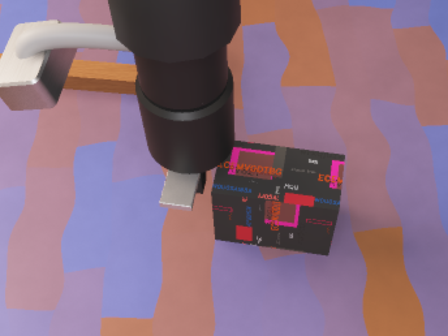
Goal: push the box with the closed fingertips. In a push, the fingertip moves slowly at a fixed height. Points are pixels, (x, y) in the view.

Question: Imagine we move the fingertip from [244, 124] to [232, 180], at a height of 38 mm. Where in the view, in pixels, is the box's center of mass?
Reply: [277, 199]

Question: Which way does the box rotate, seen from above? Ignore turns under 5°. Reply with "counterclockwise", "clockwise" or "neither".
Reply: counterclockwise
